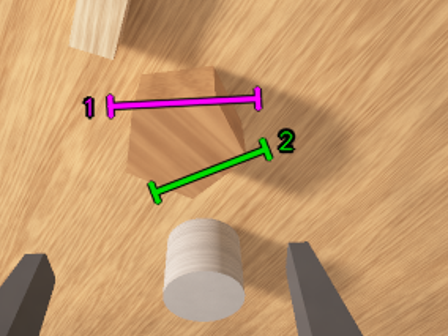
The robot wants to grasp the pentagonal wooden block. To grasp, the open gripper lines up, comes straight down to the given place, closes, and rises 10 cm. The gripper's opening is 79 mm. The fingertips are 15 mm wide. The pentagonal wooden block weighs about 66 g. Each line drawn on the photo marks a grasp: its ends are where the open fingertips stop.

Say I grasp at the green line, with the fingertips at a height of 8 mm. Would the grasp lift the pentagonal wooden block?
No
